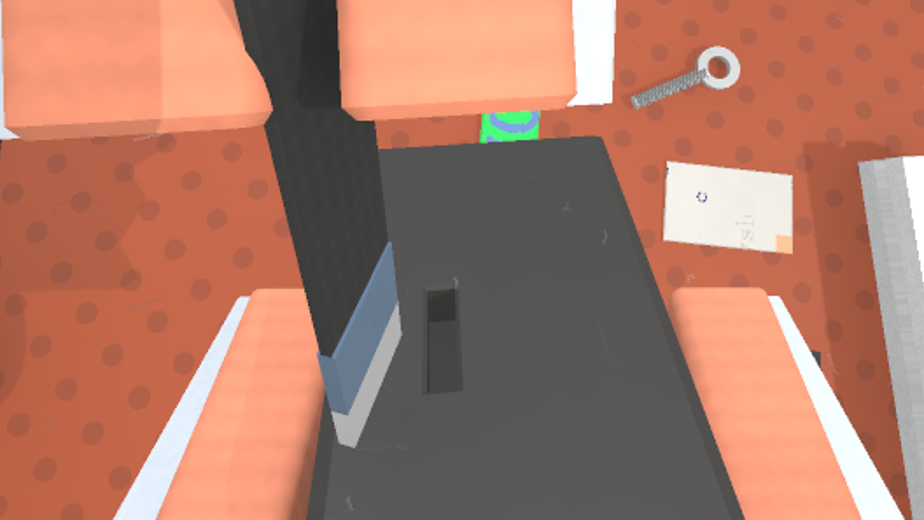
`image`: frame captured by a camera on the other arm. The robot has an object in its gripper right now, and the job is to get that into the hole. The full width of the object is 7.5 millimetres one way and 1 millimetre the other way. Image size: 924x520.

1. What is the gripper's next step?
Tilt the object's back end 7° away from the viewer, pivoting on its tip. Twist it 20° anticlockwise, as seen from its back end. Shift the object 5.0 mm to the right and 4.5 mm away from the viewer. Then guide it straight in.
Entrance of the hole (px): [441, 334]
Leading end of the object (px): [372, 385]
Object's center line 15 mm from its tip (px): [347, 235]
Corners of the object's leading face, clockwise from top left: [387, 331], [401, 334], [355, 448], [339, 443]
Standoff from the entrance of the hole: 2.3 mm
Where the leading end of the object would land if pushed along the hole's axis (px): [375, 407]
